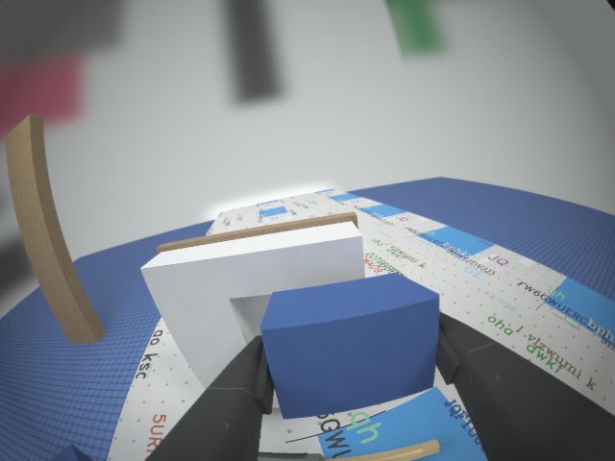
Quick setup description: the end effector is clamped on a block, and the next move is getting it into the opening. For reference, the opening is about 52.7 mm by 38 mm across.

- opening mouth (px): (296, 326)
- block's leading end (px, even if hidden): (340, 322)
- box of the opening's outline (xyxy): [228, 282, 356, 358]
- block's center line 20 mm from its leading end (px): (351, 347)
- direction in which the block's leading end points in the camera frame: [-0.02, -0.06, 1.00]
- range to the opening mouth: 11.0 cm
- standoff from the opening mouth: 12.4 mm
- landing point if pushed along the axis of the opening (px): (336, 303)
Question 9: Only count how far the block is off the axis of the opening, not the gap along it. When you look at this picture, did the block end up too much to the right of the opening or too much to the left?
right
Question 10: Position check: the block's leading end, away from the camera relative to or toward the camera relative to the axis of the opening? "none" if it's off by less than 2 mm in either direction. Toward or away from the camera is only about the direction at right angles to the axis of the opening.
toward
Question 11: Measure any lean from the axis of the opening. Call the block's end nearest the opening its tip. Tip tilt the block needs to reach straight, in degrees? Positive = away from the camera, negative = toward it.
-16°
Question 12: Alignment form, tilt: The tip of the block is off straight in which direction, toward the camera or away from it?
The tip is off straight by 16° away from the camera.
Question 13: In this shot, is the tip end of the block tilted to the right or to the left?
It's tilted to the left.
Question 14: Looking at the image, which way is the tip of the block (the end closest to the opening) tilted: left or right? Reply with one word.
left
